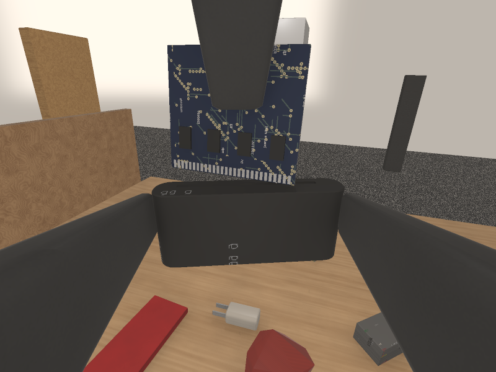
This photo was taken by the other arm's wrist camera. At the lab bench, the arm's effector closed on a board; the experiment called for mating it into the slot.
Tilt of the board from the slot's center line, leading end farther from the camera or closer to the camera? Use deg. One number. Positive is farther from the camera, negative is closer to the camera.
-4
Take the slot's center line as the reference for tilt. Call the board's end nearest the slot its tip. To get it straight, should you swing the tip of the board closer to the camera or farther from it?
farther
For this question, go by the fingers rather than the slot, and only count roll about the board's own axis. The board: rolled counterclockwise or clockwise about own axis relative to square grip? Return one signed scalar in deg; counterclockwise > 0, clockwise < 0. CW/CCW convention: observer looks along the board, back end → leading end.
-25
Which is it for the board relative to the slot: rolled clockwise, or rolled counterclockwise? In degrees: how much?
23° clockwise
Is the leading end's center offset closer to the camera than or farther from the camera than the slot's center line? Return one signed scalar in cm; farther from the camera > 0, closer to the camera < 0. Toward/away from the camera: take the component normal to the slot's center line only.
0.64
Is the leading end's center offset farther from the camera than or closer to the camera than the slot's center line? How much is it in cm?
0.64 cm farther
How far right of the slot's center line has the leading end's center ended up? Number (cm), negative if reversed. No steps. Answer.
-0.80
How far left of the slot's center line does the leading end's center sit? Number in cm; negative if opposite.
0.80
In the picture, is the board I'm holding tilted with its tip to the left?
Yes
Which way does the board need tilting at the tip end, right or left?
Right
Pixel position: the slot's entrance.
[247, 184]
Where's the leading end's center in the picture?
[229, 175]
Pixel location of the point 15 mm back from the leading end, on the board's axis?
[230, 141]
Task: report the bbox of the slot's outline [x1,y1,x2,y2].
[176, 181, 316, 187]
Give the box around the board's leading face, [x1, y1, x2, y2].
[173, 167, 292, 185]
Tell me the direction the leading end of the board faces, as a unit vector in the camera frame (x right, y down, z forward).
[-0.06, 0.95, 0.31]
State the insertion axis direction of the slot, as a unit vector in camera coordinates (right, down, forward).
[0.00, 0.93, 0.38]
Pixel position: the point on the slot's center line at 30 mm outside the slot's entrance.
[247, 111]
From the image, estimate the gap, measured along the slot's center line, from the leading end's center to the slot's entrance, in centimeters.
0.16
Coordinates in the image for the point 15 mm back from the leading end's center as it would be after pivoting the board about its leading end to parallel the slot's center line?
[228, 142]
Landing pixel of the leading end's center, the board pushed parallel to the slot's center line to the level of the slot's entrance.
[229, 178]
